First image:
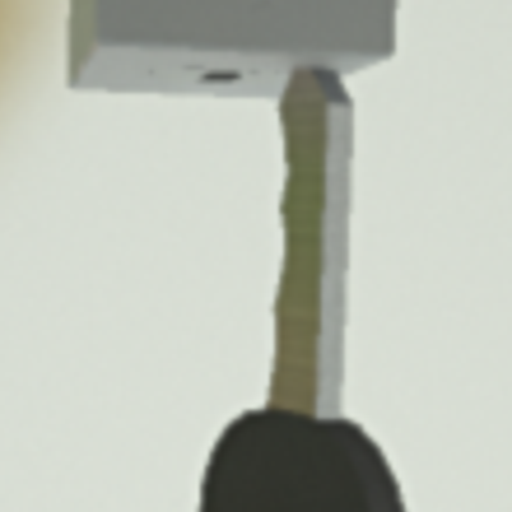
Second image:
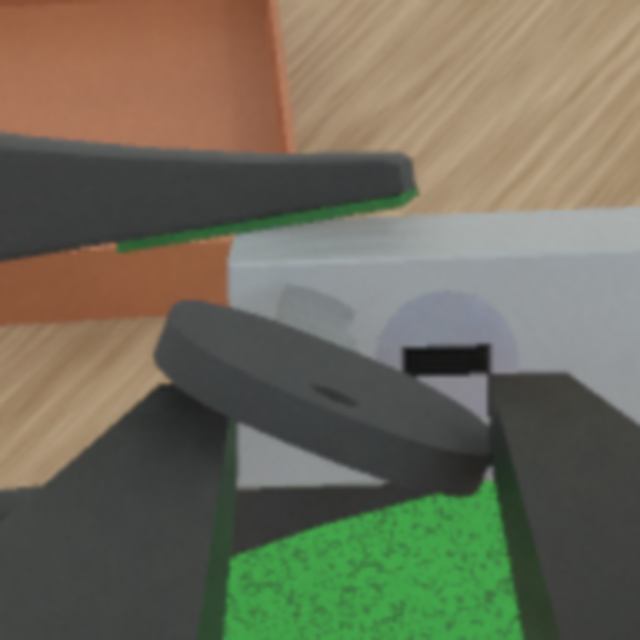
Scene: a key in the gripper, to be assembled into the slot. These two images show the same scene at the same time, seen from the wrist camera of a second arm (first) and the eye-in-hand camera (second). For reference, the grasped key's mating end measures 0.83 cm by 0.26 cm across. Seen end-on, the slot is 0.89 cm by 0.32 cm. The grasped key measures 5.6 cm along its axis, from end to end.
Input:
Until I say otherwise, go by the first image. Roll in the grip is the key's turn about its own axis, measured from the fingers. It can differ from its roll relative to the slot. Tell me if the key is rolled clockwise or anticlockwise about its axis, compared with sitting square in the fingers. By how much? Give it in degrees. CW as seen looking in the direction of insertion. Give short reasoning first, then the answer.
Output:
Across its tip, its midline runs from (300, 67) to (326, 70)
Square in the fingers, that would run from (298, 68) to (329, 69)
So it's rolled about 24° clockwise
Final answer: Clockwise, 24°
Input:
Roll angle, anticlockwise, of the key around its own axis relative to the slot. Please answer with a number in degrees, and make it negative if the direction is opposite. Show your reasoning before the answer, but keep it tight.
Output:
Across its tip, its midline runs from (300, 67) to (326, 70)
Matched to the slot, that would run from (298, 68) to (329, 69)
So it's rolled about 24° clockwise
Final answer: -24
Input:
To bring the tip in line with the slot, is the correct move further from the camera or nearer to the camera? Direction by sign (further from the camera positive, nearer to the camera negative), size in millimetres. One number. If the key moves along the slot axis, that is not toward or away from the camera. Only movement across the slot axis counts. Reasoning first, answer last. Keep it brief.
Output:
Tip at (313, 69), slot at (221, 76)
Gap along the axis ≈ 0.2 mm
Pushed straight in, it lands at (313, 67)
Its miss has a component of 12.2 px nearer to the camera
Scale that way ≈ 1.08 px/mm
Offset = 12.2 / 1.08 = 11.3 mm
Final answer: 11.3
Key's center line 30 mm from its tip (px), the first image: (300, 428)
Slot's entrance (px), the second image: (446, 360)
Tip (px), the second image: (319, 305)
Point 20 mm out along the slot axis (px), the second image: (460, 404)
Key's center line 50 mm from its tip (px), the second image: (325, 415)
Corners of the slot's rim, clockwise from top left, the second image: (401, 346), (490, 343), (491, 375), (402, 377)
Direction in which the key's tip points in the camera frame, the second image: [0.08, -0.19, 0.98]
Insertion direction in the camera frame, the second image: [0.08, -0.20, 0.98]
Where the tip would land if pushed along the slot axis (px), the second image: (319, 305)
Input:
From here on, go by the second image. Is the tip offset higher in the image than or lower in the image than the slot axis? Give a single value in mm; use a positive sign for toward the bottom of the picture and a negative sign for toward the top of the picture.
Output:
-5.4
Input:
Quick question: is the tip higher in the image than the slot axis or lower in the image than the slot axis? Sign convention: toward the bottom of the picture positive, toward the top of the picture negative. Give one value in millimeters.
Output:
-5.4
